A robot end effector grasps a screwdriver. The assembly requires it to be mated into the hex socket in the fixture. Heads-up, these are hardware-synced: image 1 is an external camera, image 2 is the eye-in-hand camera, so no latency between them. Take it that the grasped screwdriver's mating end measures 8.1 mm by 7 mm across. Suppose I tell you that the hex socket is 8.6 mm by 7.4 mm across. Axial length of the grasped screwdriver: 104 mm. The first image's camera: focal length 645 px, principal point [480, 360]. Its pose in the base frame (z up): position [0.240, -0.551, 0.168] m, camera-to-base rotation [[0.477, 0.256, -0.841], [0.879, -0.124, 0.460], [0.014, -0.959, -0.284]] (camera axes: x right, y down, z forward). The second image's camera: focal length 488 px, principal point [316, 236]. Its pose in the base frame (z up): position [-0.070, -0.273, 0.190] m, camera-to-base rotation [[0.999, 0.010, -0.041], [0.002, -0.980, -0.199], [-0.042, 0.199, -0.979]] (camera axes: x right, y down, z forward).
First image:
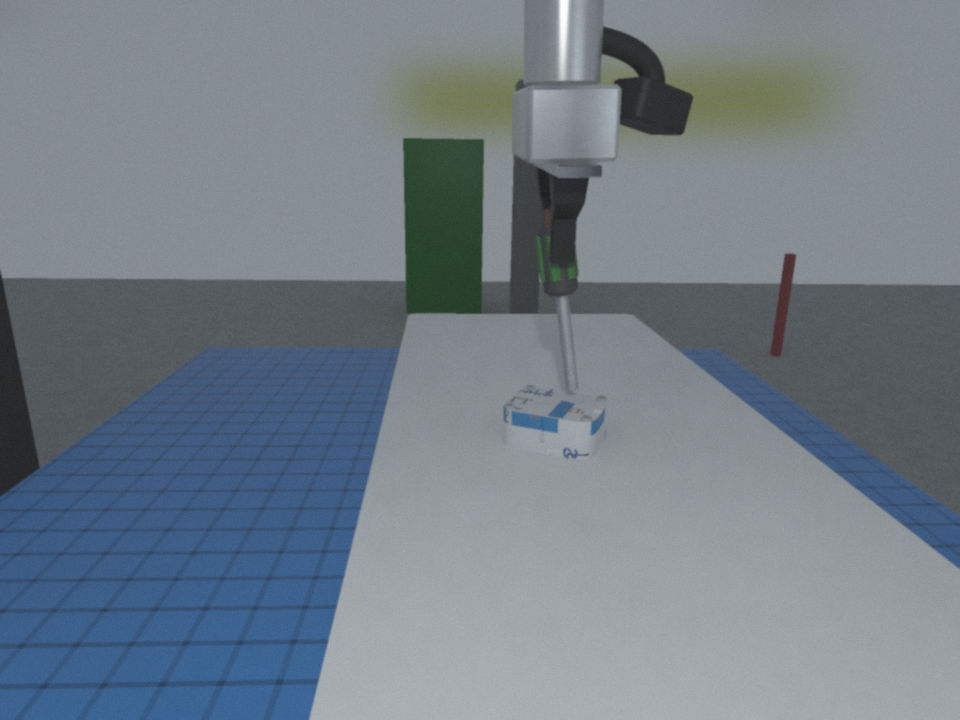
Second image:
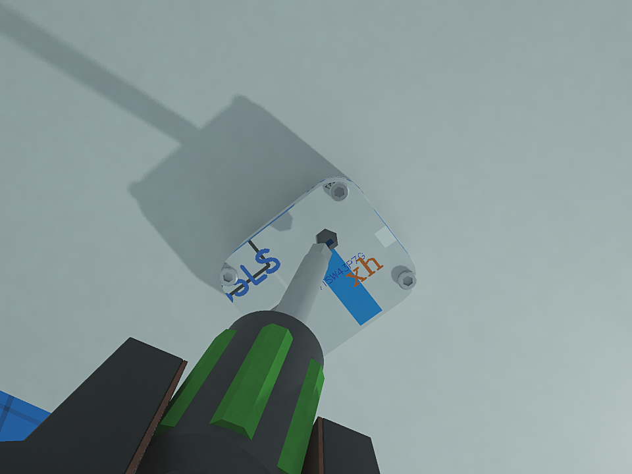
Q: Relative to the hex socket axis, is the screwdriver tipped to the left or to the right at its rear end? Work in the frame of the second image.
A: left
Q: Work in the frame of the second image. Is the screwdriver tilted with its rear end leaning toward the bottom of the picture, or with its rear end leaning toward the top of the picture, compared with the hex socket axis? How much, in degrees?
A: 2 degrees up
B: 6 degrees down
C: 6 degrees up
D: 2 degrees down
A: B
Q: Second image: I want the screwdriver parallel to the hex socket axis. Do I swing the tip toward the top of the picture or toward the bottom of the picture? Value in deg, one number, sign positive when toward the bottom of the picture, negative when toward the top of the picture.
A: +6
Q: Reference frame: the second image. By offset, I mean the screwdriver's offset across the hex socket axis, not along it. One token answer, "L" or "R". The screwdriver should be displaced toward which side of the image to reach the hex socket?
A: R
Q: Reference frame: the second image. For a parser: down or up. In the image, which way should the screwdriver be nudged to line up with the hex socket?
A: up
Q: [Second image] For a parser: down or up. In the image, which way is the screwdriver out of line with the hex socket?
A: down
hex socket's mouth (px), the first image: [576, 401]
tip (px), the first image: [572, 388]
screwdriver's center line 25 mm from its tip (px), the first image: [567, 351]
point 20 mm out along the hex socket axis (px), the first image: [578, 372]
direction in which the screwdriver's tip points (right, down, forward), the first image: [0.14, 0.96, 0.23]
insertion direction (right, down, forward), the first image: [-0.01, 0.96, 0.28]
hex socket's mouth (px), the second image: [326, 240]
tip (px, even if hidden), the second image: [320, 253]
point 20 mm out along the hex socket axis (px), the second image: [325, 254]
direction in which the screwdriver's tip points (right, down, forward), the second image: [0.16, -0.30, 0.94]
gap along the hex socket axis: 8.6 mm
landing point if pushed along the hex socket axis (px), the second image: [321, 247]
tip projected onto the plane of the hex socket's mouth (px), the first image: [571, 401]
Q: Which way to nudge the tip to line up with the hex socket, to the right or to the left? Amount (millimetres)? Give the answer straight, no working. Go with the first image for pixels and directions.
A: 3.1 mm right
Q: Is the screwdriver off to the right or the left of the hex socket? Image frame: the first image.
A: It's off to the left.
